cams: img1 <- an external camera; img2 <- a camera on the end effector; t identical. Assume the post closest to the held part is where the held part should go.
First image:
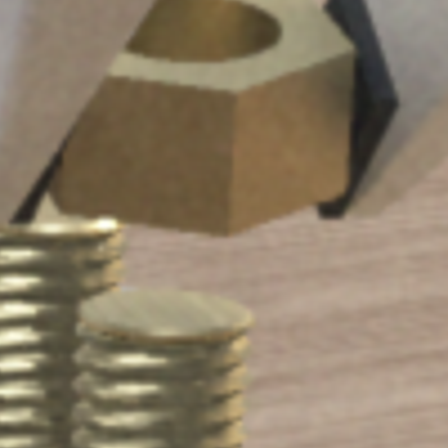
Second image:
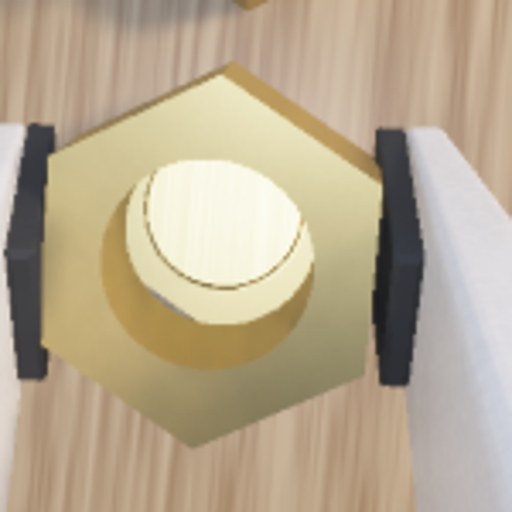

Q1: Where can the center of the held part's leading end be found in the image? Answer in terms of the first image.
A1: [178, 172]

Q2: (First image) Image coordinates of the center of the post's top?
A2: [165, 309]

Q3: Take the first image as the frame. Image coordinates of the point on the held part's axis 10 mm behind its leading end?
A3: [184, 65]

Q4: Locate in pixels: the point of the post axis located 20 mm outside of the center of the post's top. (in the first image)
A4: [175, 86]

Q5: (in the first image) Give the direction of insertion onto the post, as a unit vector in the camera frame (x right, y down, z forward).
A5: [-0.03, 0.96, 0.27]

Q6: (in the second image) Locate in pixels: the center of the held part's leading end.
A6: [220, 231]

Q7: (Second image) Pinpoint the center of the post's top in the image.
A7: [224, 208]

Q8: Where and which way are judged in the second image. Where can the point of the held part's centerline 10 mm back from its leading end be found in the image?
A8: [210, 255]

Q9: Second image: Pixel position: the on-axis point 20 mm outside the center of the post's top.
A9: [218, 212]

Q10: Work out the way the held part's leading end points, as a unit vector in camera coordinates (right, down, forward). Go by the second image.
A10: [0.12, -0.13, 0.98]

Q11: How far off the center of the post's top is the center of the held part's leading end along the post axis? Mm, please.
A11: 12.7 mm

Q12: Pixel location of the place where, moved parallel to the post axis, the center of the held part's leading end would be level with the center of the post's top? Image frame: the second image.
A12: [223, 227]

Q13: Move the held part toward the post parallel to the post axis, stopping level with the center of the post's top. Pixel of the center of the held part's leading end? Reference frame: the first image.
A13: [172, 314]

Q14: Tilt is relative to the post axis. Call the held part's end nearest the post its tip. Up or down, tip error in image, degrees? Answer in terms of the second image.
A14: Up 10°

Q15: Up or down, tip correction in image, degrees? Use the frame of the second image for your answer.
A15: Down 10°

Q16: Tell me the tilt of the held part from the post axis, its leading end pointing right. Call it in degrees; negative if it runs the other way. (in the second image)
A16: +3

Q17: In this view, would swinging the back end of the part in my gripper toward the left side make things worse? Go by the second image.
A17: Yes

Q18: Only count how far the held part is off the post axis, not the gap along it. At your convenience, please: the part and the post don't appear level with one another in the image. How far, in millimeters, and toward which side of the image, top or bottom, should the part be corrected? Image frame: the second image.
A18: Toward the top, 1.7 mm

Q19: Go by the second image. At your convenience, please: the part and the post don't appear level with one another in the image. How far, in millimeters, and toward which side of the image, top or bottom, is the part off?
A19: Toward the bottom, 1.7 mm

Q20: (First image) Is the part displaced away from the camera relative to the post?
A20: No

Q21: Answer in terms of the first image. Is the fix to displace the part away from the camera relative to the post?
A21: Yes
